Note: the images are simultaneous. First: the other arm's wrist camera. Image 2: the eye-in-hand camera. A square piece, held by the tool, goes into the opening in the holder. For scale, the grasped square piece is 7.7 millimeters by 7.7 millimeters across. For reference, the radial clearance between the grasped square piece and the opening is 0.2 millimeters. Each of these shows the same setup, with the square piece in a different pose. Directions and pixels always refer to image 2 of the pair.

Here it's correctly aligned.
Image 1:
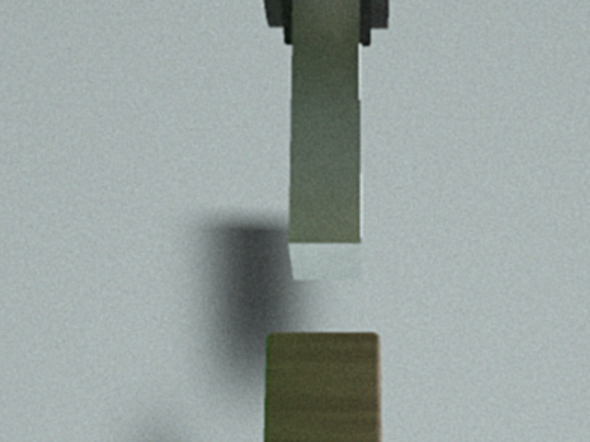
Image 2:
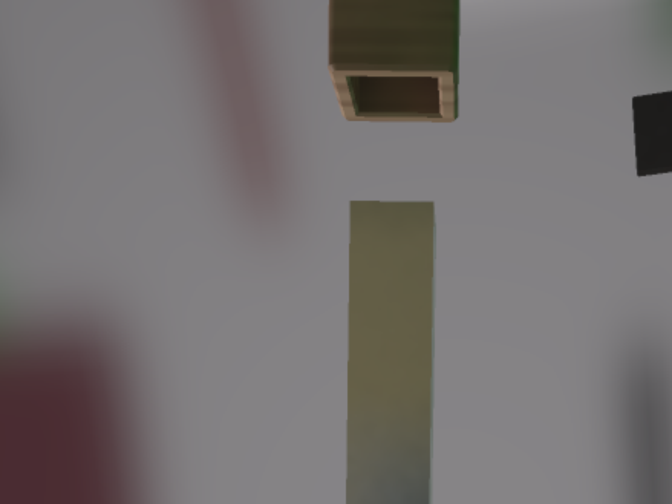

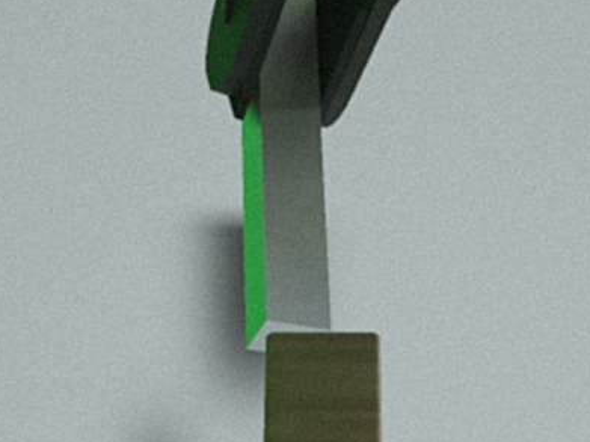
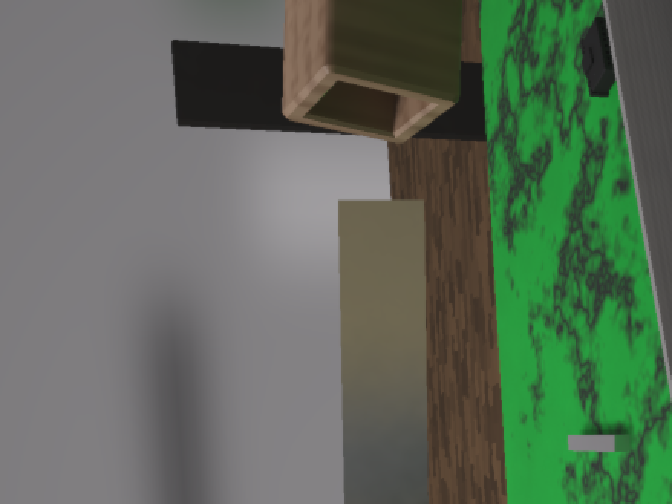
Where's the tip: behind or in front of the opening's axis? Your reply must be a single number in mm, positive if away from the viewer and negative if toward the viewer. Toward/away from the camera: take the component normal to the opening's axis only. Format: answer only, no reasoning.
9.2

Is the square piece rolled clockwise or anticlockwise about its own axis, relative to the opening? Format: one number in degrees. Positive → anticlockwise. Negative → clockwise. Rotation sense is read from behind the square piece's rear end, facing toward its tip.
24
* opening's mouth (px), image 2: (368, 111)

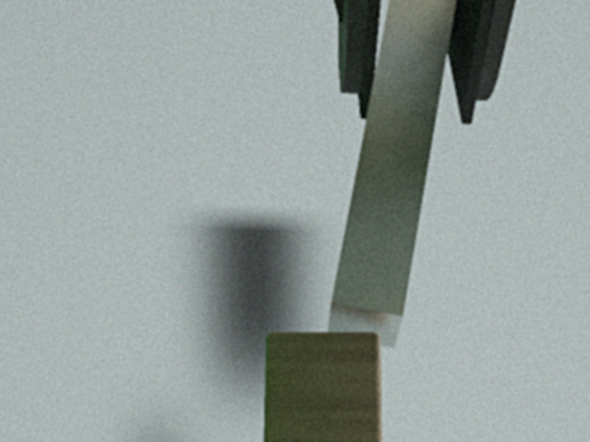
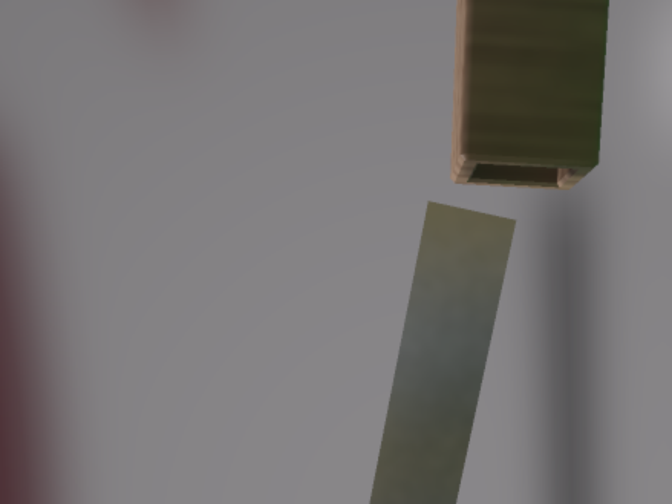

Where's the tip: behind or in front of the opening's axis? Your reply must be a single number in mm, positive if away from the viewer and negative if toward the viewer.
0.0

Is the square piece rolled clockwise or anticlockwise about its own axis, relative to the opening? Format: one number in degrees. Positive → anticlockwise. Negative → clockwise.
5
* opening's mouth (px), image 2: (520, 176)

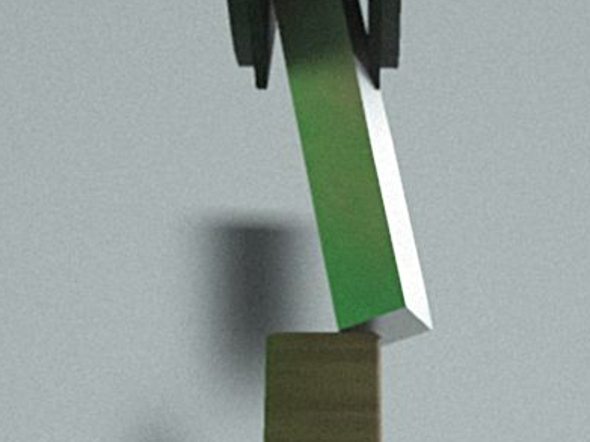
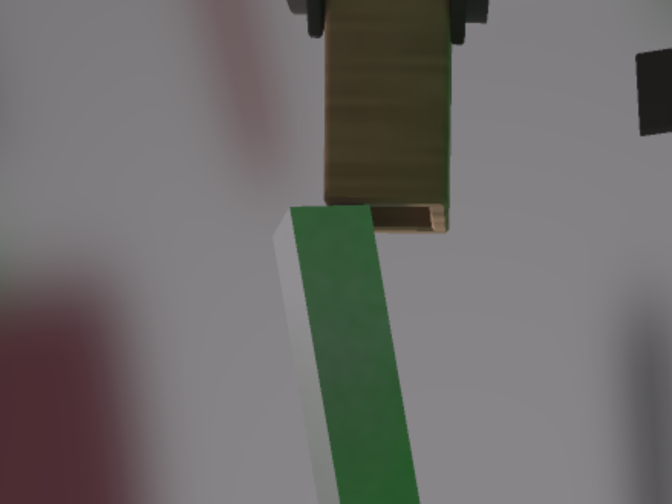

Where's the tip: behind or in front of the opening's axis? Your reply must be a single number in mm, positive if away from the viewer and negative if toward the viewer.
-2.7

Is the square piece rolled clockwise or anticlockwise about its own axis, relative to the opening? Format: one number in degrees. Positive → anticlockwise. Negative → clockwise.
-23
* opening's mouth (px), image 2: (389, 219)
